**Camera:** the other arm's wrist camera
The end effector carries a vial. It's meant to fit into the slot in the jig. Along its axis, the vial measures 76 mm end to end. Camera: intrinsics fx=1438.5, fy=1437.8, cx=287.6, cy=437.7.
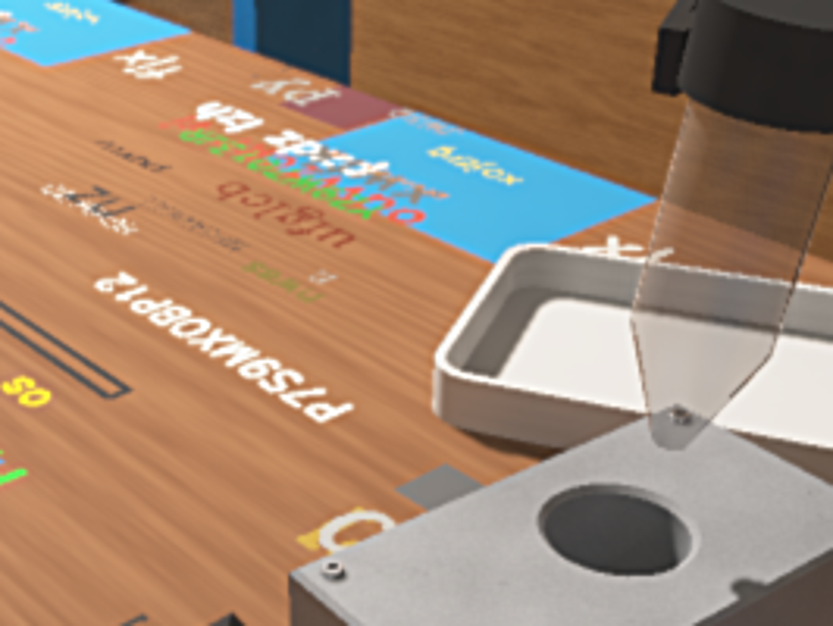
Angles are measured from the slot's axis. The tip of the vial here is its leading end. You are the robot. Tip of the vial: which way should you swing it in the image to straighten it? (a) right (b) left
a
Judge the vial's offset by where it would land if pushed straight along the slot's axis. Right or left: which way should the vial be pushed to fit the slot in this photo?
It should be pushed to the left.
